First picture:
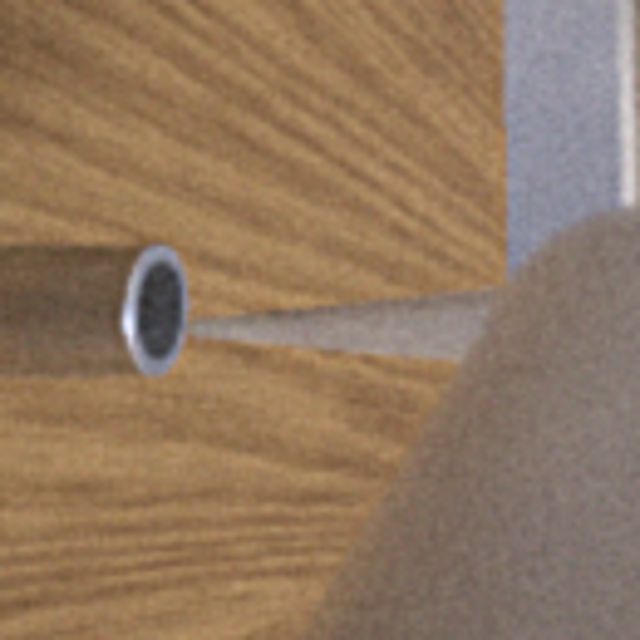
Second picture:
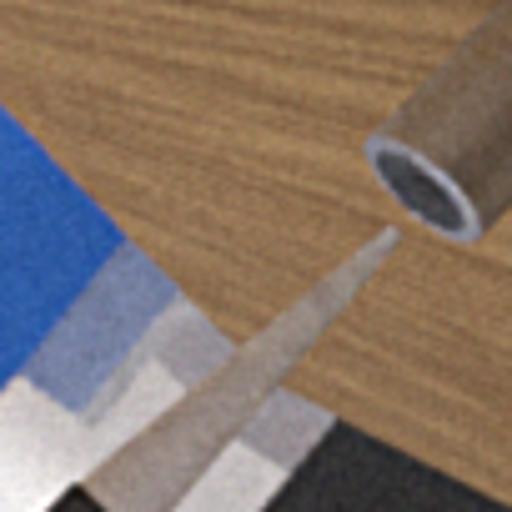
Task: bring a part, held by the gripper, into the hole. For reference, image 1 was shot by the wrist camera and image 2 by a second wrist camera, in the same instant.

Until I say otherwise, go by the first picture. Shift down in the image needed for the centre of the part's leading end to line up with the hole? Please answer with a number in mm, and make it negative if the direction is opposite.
-2.2

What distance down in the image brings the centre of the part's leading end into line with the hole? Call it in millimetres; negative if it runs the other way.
-2.2

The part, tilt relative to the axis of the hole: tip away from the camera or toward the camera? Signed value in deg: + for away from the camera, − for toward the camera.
-1

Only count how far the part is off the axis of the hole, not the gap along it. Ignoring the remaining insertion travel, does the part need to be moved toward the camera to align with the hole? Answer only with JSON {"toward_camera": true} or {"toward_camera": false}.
{"toward_camera": false}

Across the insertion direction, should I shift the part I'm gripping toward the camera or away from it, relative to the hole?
I should shift it away from the camera.
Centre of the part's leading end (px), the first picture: (192, 327)
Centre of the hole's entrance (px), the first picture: (161, 309)
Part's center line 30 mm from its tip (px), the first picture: (441, 326)
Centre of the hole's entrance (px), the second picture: (419, 192)
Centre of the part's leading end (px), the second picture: (395, 232)
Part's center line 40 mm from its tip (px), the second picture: (129, 495)
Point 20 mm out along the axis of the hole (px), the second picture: (287, 324)
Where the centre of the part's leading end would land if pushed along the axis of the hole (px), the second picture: (439, 188)
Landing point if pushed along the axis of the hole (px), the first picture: (140, 327)

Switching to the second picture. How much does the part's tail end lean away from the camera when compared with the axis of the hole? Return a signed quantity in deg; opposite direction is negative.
1
